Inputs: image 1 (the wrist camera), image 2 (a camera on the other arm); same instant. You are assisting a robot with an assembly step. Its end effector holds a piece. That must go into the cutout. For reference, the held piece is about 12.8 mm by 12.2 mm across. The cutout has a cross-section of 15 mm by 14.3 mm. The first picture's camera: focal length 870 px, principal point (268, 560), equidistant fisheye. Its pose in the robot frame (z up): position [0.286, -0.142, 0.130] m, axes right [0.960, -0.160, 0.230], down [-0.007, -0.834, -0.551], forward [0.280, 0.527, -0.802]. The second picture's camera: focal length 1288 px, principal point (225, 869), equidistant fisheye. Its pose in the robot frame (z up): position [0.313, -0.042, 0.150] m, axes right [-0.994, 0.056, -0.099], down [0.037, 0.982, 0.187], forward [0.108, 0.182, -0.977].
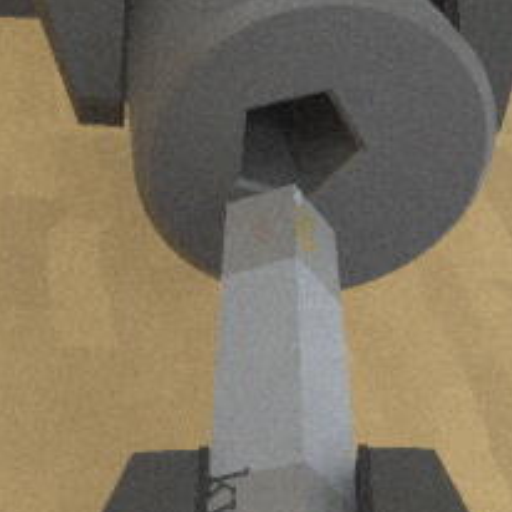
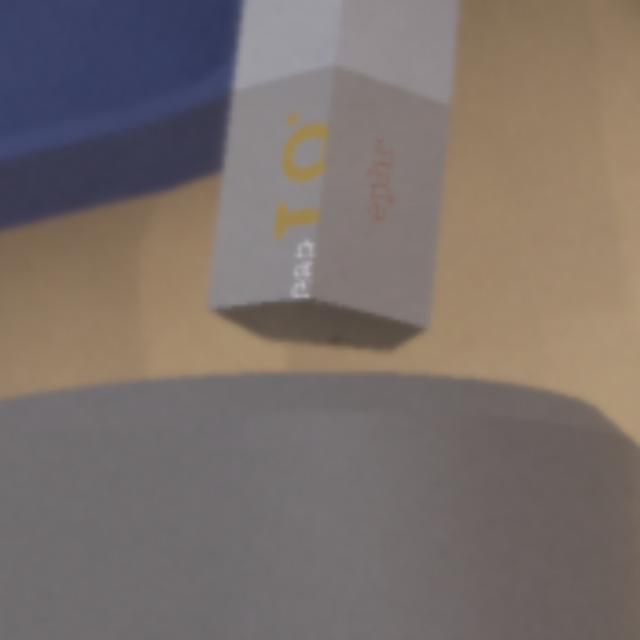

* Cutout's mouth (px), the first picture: (297, 148)
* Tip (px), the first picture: (275, 231)
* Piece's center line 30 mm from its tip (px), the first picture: (277, 415)
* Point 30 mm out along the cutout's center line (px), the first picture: (358, 306)
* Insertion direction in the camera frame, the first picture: [-0.16, -0.82, 0.54]
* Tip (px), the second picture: (320, 325)
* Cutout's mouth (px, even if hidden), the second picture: (283, 434)
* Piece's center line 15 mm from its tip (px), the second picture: (344, 97)
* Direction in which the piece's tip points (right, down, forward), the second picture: [-0.11, 0.97, 0.20]
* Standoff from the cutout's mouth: 7.4 mm
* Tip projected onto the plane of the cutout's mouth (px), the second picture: (327, 448)
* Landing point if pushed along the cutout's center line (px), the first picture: (265, 197)
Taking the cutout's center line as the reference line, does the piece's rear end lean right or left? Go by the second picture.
Right
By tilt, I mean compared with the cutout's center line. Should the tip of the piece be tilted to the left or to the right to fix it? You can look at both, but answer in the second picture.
The tip should be tilted to the right.
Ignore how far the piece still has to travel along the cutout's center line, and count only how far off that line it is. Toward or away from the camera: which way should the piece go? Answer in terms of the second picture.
Toward the camera
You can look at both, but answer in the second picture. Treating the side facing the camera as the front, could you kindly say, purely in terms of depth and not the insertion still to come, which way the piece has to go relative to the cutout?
Toward the front
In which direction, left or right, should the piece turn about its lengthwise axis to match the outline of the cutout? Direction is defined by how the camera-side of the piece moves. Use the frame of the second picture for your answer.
Left
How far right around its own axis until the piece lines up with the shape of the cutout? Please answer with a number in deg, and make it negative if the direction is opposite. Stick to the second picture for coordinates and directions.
-8
